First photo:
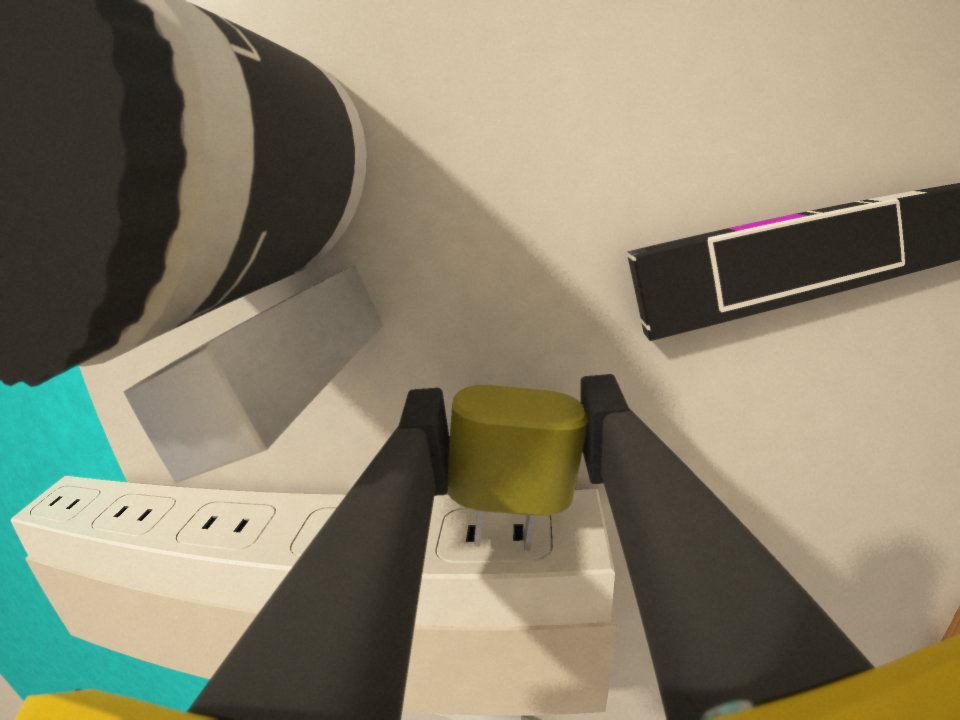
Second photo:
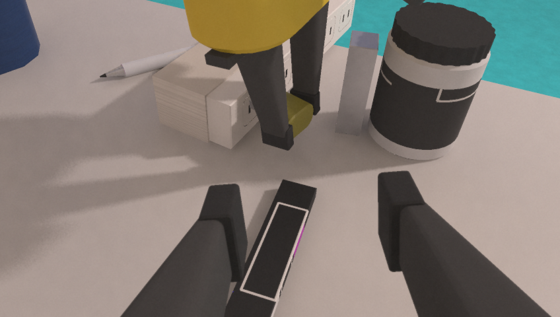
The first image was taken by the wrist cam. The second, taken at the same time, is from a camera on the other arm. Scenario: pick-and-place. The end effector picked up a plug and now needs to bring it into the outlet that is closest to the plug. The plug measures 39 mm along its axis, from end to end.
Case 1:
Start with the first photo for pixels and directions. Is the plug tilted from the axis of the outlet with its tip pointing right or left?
left

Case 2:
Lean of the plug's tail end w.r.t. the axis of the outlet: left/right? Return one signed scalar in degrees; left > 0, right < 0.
-10

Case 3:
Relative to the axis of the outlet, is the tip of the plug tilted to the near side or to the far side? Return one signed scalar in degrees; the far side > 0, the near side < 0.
1

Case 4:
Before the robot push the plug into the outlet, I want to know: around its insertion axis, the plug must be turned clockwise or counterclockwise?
Clockwise

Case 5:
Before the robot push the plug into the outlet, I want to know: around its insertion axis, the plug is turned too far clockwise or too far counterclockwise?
Too far counterclockwise

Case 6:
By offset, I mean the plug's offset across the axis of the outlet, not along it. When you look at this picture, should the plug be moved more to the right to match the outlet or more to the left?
left

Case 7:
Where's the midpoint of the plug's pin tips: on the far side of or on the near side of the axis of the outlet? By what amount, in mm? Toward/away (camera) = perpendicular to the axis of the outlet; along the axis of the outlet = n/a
near side, 8 mm

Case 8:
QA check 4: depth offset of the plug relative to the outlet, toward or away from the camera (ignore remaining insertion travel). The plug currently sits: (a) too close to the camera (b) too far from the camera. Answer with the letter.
a
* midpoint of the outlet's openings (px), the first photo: [495, 532]
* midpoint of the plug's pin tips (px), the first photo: [501, 541]
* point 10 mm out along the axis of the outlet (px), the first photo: [492, 503]
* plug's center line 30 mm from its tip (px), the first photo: [516, 440]
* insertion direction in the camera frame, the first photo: [0.09, 0.94, 0.32]
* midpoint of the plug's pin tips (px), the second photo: [255, 99]
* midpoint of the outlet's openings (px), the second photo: [254, 104]
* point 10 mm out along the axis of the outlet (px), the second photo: [266, 109]
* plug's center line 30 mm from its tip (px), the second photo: [289, 117]
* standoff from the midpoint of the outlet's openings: 3 mm
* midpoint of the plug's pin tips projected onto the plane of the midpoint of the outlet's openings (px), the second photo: [252, 97]
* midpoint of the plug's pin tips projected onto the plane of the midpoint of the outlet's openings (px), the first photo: [502, 549]

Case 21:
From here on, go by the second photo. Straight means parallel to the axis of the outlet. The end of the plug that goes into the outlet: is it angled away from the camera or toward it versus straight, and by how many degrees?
Away from the camera, 8°

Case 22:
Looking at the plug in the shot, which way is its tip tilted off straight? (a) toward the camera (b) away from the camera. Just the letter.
b
